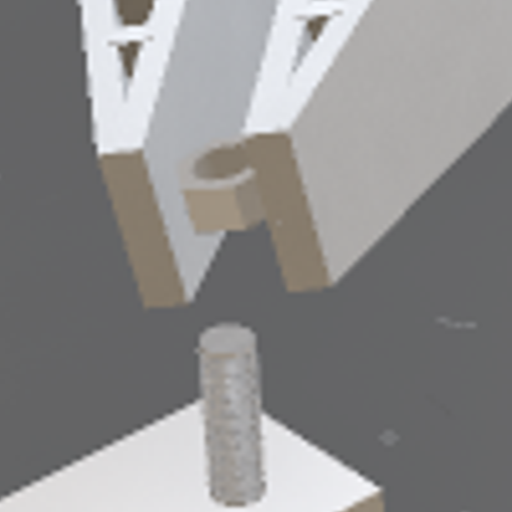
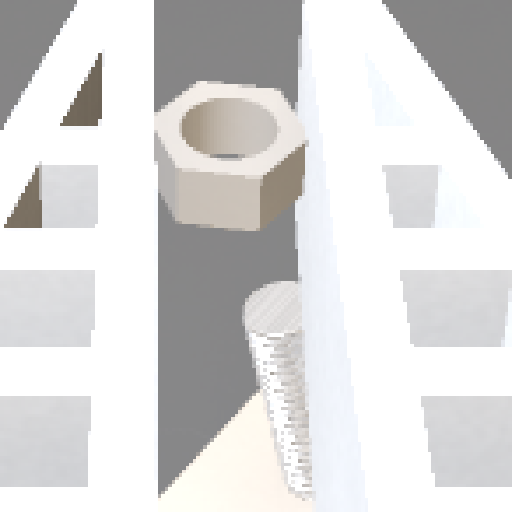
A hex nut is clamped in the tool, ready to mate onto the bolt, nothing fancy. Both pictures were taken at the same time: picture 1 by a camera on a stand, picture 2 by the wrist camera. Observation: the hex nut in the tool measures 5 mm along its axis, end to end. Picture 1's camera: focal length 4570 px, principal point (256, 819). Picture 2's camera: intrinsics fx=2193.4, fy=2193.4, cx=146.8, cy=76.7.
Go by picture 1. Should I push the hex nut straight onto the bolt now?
No. Tilt the hex nut's tail end 11.2° right and 2.6° to the near side, pivoting on its bottom. Shift the hex nut 2.0 mm left and 1.7 mm to the near side. Then guide it straight on.
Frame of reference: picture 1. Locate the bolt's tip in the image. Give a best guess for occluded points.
(226, 339)
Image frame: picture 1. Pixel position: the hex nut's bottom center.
(237, 206)
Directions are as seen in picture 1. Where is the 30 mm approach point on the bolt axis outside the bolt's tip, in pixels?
(208, 76)
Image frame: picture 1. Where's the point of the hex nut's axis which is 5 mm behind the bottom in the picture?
(224, 163)
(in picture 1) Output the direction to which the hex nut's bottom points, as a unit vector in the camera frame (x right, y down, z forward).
[0.25, 0.78, 0.58]
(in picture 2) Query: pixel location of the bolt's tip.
(281, 306)
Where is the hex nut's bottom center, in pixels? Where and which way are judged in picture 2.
(227, 185)
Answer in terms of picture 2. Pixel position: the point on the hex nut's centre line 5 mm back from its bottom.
(229, 129)
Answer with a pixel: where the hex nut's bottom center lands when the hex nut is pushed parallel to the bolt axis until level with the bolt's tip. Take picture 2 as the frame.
(262, 329)
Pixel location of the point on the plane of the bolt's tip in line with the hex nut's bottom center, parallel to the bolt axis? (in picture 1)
(245, 328)
